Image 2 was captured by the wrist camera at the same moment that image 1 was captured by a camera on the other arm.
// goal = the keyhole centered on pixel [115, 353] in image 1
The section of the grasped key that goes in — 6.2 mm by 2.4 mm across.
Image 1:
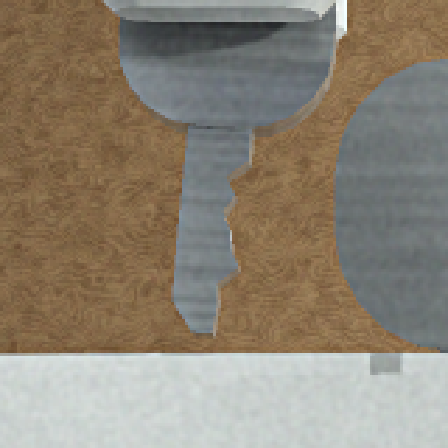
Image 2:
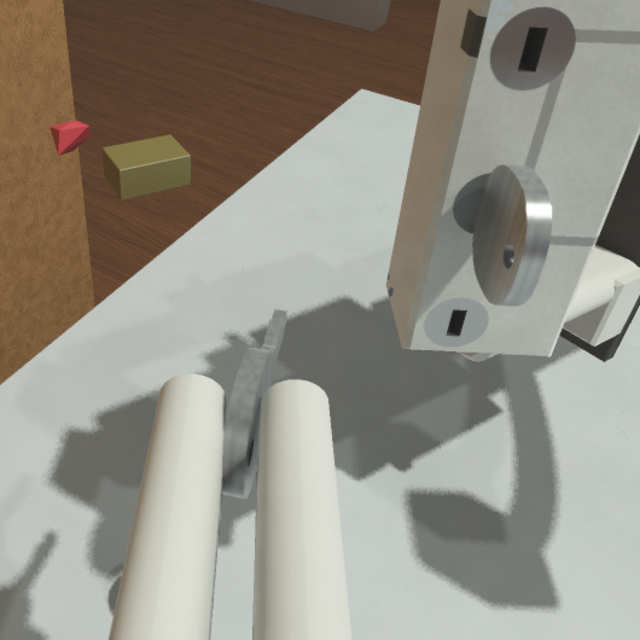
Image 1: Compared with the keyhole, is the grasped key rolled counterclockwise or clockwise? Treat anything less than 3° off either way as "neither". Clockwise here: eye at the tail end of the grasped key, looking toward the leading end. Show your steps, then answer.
Across its leading end, its midline runs from [193, 334] to [213, 335]
Matched to the keyhole, that would run from [193, 334] to [213, 335]
So it's rolled about 0°
Answer: neither
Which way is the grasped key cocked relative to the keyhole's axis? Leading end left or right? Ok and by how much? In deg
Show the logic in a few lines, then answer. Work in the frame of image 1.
Leading end at [203, 335]
30 mm back along its center line: [229, 36]
If it were straight, that would be at [205, 18]
The difference has a component of 26.3 px right
At about 10.5 px/mm, that's 26.3 / 10.5 = 2.5 mm
Its tail end leans asin(2.5 / 30) = 5° that way, so its leading end points left
Answer: left, 5°
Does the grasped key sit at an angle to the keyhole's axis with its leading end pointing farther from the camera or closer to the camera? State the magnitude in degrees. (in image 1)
closer, 9°
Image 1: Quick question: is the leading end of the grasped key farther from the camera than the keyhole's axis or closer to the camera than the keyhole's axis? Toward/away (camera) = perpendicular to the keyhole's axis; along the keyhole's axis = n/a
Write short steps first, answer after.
Image 1: leading end at [203, 335], keyhole at [115, 353]
Image 2: leading end at [280, 314], keyhole at [456, 323]
Let g be the gap along the axis, d the offset away from image 1's camera, and s the offset to the right in image 1
s ≈ 6.9 mm
In image 1 it looks 1.7 mm out along the axis: 1.0 g = 1.7
In image 2 it looks -29.8 mm across the axis (right is positive): -0.95 d + 0.31 s = -29.8
Solving: g = 1.7 mm, d = 33.6 mm
Answer: farther
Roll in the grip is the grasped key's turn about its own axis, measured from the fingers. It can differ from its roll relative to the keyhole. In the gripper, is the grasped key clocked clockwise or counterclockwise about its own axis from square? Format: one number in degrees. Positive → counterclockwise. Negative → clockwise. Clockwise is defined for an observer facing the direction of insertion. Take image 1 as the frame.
0
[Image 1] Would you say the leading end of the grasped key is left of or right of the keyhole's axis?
right
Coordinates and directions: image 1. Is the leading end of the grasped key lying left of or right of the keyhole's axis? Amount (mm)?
right, 6.9 mm
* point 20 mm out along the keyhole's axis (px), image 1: [117, 73]
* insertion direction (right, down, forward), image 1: [0.00, 1.00, -0.05]
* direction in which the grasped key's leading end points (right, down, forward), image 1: [-0.04, 0.97, -0.22]
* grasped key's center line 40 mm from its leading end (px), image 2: [234, 467]
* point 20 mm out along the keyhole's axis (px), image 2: [484, 396]
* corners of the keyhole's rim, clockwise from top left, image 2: [452, 309], [467, 310], [459, 336], [445, 335]
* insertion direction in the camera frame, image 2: [0.06, -0.56, 0.83]
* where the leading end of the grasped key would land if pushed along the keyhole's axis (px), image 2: [280, 309]
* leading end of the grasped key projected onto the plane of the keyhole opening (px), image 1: [203, 352]
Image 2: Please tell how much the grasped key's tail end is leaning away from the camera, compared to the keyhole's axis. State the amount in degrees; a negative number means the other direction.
-6
